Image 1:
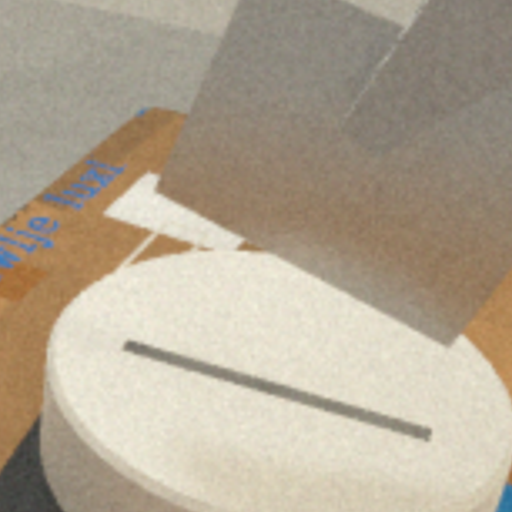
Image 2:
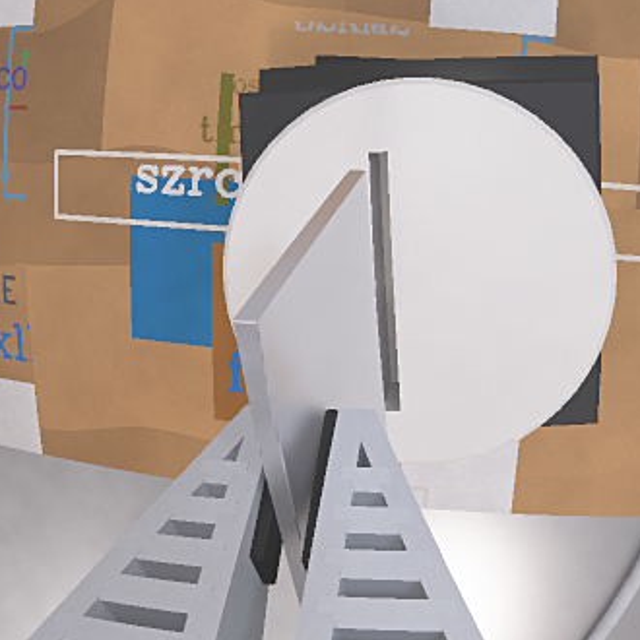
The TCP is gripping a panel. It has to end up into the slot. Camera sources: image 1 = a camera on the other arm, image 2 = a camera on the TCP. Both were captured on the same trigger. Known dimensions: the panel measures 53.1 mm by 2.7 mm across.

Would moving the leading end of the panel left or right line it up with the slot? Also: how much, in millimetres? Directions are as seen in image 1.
Left, 0.5 mm
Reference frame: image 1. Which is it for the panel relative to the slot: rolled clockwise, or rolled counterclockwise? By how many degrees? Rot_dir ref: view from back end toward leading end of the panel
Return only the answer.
Clockwise, 2°
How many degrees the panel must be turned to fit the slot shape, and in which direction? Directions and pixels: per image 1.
2° counterclockwise
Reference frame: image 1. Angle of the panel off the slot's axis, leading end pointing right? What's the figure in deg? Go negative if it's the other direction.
-15
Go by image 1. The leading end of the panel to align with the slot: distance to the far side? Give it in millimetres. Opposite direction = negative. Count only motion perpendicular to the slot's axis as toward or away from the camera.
-0.2
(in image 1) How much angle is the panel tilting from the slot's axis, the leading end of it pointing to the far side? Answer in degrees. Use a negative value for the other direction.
9
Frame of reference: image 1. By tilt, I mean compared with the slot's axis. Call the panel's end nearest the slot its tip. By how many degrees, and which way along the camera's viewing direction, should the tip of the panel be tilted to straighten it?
9° toward the camera
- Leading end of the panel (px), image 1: (299, 263)
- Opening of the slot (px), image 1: (270, 387)
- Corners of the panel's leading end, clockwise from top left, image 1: (158, 183), (452, 339), (448, 349), (153, 191)
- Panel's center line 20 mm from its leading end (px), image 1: (352, 174)
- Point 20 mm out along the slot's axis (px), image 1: (290, 292)
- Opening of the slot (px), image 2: (384, 286)
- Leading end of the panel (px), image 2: (369, 320)
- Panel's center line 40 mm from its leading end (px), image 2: (298, 484)
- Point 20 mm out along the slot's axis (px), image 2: (372, 310)
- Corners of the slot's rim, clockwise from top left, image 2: (368, 152), (387, 151), (400, 411), (383, 411)
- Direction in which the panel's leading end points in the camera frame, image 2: [0.11, -0.41, 0.90]
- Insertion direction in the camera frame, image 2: [0.00, -0.15, 0.99]
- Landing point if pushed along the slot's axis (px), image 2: (385, 288)
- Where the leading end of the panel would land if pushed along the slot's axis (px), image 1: (273, 387)
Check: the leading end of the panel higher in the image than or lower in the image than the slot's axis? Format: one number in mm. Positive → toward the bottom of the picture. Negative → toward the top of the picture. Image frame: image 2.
0.4
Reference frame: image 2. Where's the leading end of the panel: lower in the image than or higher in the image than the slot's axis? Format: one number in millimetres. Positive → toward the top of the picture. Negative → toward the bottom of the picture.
-0.4
